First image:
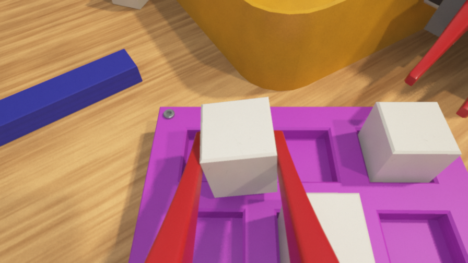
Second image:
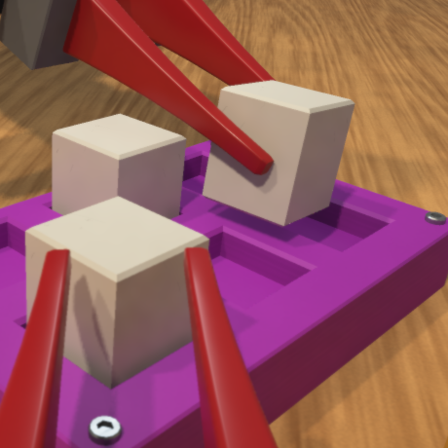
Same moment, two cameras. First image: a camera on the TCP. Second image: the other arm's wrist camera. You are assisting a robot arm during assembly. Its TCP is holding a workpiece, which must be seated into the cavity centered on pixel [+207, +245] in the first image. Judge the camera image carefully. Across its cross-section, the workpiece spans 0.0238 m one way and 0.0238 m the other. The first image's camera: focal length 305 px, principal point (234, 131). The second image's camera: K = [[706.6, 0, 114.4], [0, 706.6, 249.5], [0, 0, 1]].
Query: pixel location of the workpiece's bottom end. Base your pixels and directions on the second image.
(265, 203)

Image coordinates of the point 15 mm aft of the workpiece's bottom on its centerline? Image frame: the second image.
(277, 147)

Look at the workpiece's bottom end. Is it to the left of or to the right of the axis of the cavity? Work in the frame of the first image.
right

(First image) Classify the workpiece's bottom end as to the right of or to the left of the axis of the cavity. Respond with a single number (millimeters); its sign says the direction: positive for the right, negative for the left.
17

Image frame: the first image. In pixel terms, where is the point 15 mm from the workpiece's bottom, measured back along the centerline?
(240, 148)

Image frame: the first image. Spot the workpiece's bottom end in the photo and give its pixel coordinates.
(243, 168)

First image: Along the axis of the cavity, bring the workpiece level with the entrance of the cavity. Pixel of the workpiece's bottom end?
(243, 173)

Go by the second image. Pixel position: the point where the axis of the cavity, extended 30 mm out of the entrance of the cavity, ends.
(219, 72)

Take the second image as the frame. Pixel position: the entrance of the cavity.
(208, 173)

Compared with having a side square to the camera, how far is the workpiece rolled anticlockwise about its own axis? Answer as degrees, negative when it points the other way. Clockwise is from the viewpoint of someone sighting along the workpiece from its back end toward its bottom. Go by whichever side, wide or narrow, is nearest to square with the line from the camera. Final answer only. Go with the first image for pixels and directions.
-6

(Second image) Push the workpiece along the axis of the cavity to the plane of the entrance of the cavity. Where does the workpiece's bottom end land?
(263, 218)

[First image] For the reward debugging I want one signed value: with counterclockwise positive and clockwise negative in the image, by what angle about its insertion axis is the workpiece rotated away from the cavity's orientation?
4°

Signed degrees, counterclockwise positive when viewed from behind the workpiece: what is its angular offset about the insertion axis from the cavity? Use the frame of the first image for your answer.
+4

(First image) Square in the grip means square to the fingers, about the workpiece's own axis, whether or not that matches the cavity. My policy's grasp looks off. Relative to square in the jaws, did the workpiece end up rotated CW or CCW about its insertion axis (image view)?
CCW

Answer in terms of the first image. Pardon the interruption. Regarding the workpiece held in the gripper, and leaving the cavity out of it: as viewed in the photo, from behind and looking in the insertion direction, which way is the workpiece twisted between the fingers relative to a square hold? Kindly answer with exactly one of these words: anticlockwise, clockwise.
anticlockwise

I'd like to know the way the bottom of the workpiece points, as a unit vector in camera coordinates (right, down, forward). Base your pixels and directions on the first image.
[0.12, 0.57, 0.81]

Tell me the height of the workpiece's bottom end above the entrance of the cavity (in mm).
4

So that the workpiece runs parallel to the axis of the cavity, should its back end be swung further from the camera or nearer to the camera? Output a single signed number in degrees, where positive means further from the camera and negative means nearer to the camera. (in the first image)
-1

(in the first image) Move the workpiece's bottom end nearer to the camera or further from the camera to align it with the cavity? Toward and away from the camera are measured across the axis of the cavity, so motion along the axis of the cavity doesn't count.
nearer

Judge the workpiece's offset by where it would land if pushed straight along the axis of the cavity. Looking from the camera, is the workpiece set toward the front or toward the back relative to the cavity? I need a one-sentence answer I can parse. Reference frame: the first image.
It is set toward the back.

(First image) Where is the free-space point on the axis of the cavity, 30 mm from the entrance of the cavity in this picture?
(196, 216)

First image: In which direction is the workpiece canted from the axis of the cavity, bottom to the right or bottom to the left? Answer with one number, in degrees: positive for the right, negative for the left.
6

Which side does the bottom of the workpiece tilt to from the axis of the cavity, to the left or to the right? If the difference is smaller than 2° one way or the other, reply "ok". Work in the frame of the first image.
right

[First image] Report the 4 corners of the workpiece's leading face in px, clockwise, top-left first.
(216, 147), (268, 142), (274, 191), (217, 196)

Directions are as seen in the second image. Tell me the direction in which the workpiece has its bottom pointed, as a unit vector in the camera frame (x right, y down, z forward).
[-0.11, 0.90, 0.41]

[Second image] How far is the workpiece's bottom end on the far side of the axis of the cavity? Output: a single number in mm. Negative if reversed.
-27

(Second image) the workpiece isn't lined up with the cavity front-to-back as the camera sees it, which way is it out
forward, toward the camera
